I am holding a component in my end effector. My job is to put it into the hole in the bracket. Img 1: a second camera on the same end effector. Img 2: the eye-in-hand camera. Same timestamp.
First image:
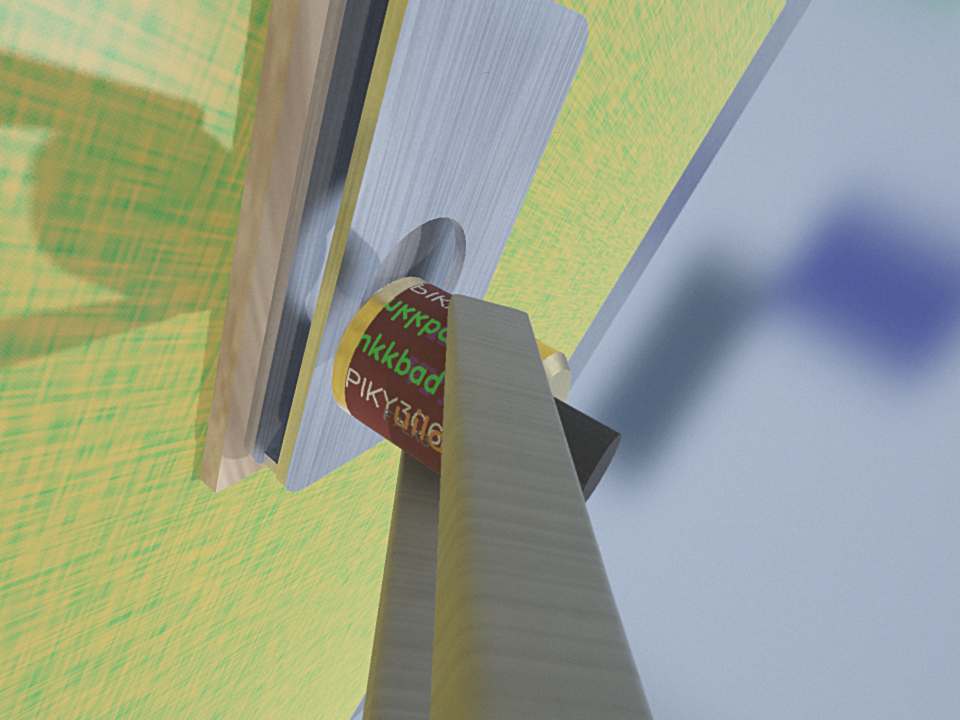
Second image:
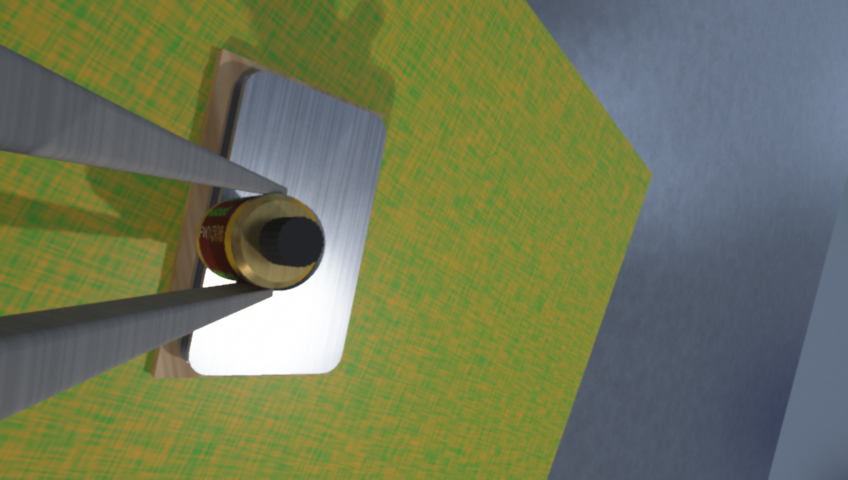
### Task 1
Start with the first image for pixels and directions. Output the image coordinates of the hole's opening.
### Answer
(414, 292)
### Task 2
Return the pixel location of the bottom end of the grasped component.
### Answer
(379, 341)
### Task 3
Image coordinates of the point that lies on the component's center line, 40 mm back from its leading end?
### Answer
(569, 455)
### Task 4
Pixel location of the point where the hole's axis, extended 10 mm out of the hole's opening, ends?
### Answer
(449, 316)
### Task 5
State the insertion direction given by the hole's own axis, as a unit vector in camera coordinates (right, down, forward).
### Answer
[-0.78, -0.54, 0.31]
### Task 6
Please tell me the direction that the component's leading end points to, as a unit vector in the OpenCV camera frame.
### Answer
[-0.81, -0.46, 0.37]
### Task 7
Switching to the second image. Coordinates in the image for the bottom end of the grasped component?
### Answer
(237, 239)
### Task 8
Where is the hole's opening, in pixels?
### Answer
(283, 245)
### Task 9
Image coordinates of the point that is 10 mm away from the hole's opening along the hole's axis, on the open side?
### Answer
(295, 248)
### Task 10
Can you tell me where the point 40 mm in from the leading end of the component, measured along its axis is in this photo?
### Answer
(292, 241)
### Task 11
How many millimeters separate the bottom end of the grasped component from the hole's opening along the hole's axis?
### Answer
9 mm
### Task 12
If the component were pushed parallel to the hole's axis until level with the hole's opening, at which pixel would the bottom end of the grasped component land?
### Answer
(227, 236)
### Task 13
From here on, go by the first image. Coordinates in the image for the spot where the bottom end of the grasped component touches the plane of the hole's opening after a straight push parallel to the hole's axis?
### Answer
(344, 316)
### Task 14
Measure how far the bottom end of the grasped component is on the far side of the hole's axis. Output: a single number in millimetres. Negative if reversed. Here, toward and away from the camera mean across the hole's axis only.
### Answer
-18
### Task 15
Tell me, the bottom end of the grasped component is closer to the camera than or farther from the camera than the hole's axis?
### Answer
closer
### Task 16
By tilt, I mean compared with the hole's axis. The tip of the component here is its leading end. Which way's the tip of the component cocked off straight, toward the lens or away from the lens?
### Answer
Away
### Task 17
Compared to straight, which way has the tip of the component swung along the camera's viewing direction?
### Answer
Away from the camera
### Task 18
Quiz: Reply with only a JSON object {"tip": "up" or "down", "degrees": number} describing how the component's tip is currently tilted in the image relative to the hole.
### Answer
{"tip": "down", "degrees": 5}
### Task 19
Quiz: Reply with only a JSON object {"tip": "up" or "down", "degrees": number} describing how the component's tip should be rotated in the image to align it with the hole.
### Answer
{"tip": "up", "degrees": 5}
